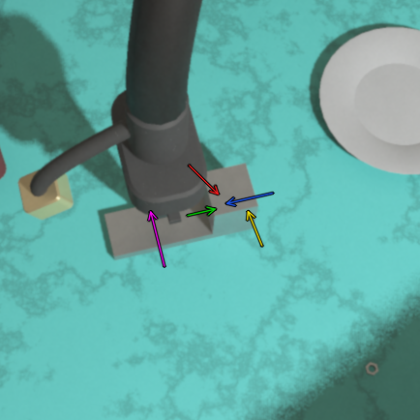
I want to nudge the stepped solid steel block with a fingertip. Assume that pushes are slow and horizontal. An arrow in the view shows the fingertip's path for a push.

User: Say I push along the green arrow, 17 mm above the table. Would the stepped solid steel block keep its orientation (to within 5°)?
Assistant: Yes
